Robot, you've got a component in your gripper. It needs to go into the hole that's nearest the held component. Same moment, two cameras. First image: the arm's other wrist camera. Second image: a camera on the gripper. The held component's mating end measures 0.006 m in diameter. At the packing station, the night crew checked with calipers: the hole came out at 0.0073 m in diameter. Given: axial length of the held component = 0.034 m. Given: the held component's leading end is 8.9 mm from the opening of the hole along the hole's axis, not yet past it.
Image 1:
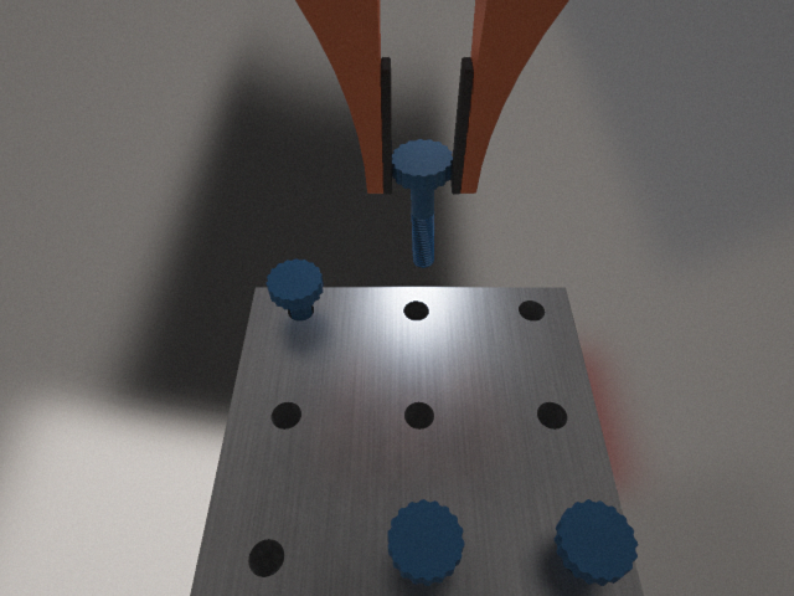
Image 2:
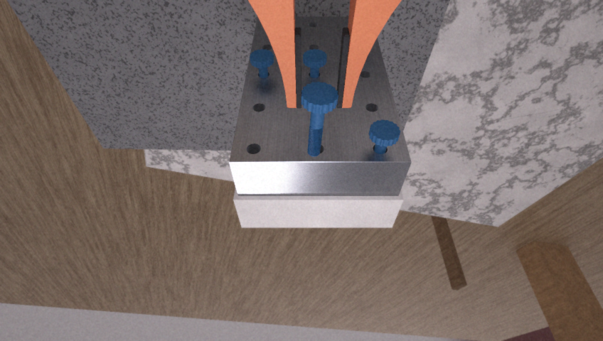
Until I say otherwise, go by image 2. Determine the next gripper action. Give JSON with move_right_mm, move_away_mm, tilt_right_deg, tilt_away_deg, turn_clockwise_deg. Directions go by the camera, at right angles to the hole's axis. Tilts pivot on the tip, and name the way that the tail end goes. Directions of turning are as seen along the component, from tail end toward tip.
{"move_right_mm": 1.5, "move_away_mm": 10.7, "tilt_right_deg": -3, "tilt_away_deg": 1, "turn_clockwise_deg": 0}
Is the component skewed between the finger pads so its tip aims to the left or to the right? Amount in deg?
Left, 3 degrees
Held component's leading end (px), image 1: (423, 260)
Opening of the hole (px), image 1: (416, 310)
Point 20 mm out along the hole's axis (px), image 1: (418, 261)
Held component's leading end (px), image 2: (313, 152)
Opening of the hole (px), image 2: (316, 148)
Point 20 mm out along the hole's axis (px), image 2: (318, 119)
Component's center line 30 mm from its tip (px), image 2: (318, 101)
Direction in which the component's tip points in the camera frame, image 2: [-0.05, 0.62, 0.78]
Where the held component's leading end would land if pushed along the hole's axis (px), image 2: (313, 164)
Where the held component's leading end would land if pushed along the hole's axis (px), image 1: (422, 282)
